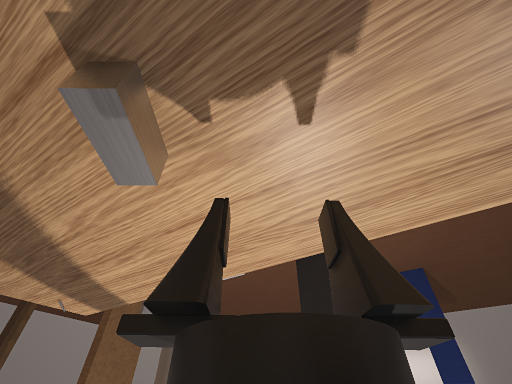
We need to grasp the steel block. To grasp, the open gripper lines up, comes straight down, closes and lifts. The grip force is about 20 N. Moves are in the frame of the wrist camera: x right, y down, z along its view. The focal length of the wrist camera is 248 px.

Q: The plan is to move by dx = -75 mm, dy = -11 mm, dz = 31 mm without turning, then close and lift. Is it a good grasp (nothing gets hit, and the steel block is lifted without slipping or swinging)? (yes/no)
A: no

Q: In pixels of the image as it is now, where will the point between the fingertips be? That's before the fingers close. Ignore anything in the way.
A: (149, 187)

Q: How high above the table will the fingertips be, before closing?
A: 13 mm

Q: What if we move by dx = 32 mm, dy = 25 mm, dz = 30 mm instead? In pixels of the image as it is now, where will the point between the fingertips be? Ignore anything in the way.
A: (324, 246)

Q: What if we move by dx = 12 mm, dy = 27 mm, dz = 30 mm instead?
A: (291, 248)

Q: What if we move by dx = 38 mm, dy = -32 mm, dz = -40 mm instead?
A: (402, 118)
